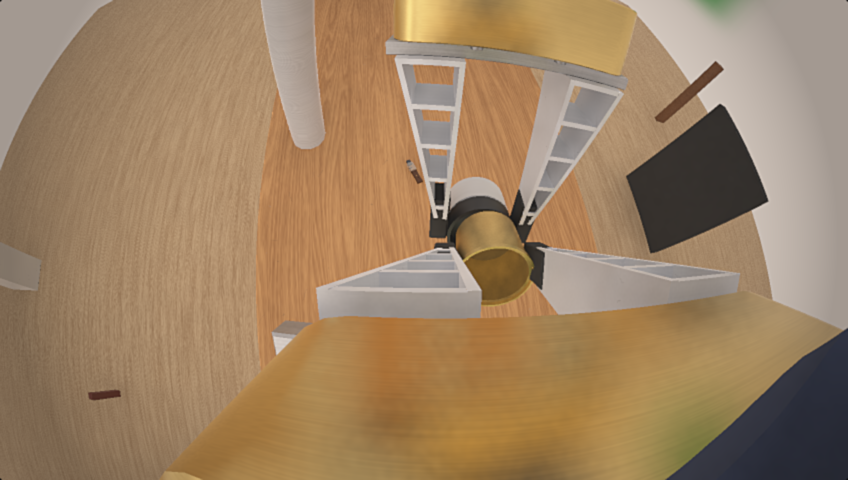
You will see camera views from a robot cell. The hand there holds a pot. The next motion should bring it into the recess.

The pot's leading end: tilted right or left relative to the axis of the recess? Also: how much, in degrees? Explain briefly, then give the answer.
Leading end at (486, 237)
30 mm back along its center line: (494, 276)
If it were straight, that would be at (493, 277)
The difference has a component of 0.4 px right
At about 2.15 px/mm, that's 0.4 / 2.15 = 0.2 mm
Its tail end leans asin(0.2 / 30) = 0° that way
=> 0°
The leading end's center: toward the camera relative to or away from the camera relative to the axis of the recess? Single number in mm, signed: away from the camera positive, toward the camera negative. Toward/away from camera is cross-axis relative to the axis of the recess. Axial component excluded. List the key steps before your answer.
Leading end at (486, 237), recess at (480, 237)
Gap along the axis ≈ 10.0 mm
Pushed straight in, it lands at (484, 226)
Its miss has a component of 10.4 px toward the camera
Scale that way ≈ 1.39 px/mm
Offset = 10.4 / 1.39 = 7.5 mm
=> -7.5
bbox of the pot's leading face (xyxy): [455, 211, 516, 260]
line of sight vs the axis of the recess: 39°
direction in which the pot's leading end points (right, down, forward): [0.04, -0.60, 0.80]
